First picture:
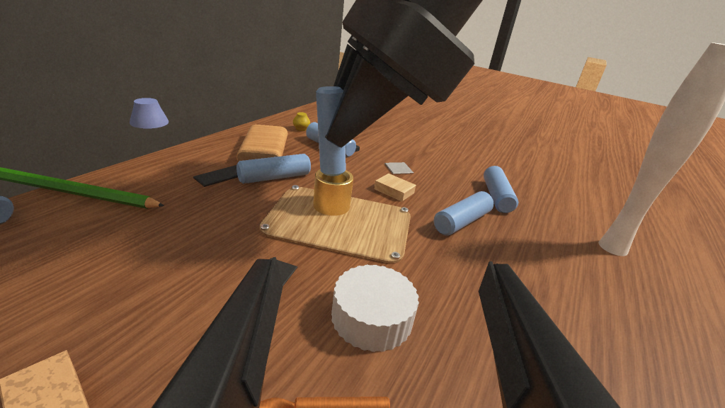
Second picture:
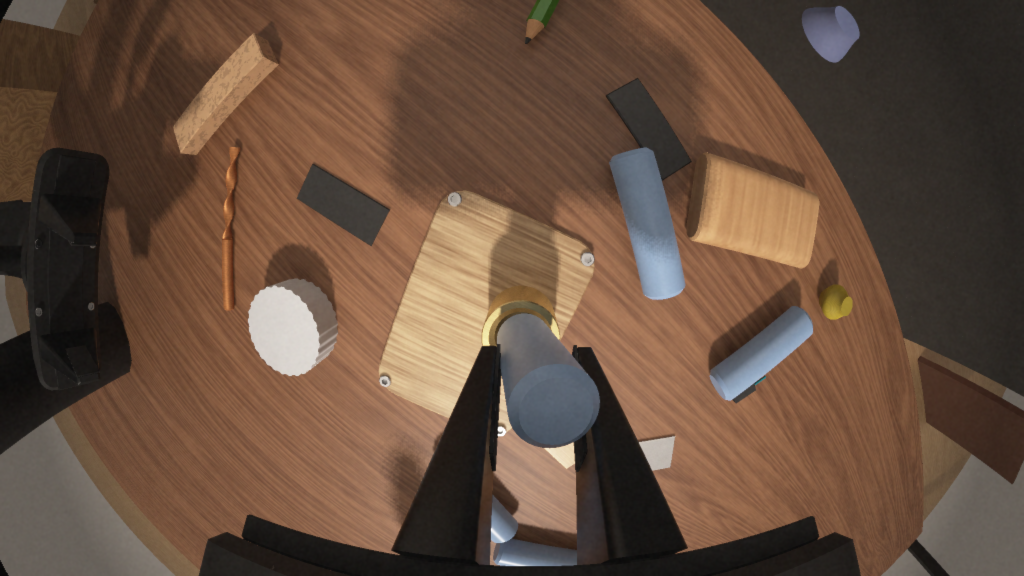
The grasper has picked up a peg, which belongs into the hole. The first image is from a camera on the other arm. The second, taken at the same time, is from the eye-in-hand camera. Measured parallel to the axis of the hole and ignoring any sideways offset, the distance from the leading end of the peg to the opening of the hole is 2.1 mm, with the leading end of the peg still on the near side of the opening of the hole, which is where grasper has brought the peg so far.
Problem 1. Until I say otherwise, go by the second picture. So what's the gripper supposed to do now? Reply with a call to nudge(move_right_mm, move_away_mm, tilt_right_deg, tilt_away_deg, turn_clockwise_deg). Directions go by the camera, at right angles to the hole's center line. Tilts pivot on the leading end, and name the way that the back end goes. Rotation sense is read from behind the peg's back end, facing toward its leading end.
nudge(-0.9, 0.9, -6, 6, 0)
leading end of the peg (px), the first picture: (333, 172)
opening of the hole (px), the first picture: (334, 175)
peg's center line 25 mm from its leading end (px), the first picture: (331, 138)
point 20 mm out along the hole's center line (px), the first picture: (336, 150)
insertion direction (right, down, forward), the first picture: [-0.12, 0.85, 0.51]
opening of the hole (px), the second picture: (520, 339)
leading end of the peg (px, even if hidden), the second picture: (523, 338)
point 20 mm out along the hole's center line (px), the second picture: (520, 361)
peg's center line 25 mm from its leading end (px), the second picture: (532, 360)
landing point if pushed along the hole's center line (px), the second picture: (523, 336)
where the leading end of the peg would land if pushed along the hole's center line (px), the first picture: (332, 174)
